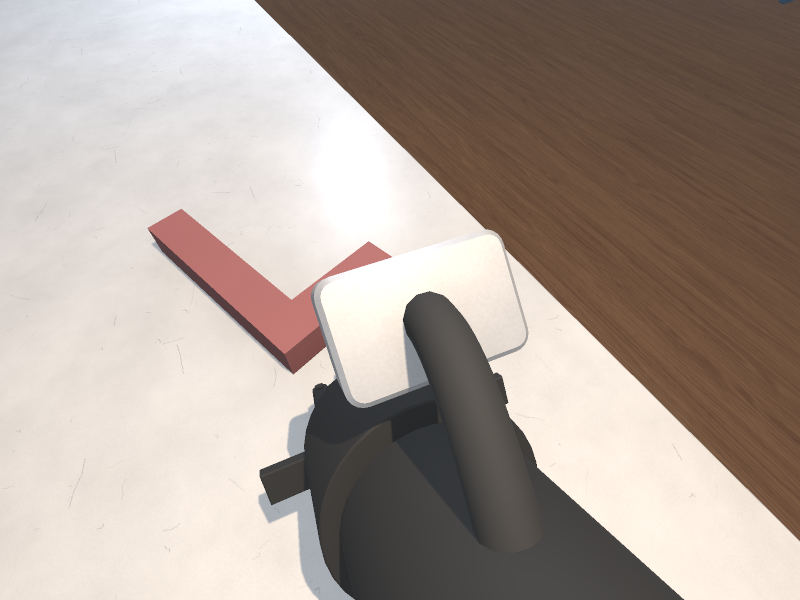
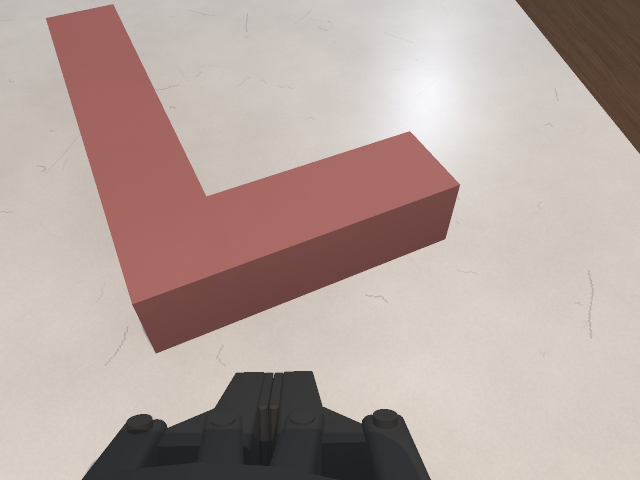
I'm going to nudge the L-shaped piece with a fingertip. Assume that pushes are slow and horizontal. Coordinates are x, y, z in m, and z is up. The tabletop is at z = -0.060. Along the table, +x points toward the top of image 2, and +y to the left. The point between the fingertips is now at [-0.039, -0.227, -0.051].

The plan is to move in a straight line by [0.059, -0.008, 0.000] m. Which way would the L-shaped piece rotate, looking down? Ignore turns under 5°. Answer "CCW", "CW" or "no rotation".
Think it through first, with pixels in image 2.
The push goes from [275, 417] to [310, 231].
In image 2, it goes mostly up.
The center of mass is at [186, 163]. Projected to the push's height, it's at [187, 169].
The push's line passes right of the center of mass.
Pushing up, right of the center of mass, turns it counterclockwise.
Answer: CCW
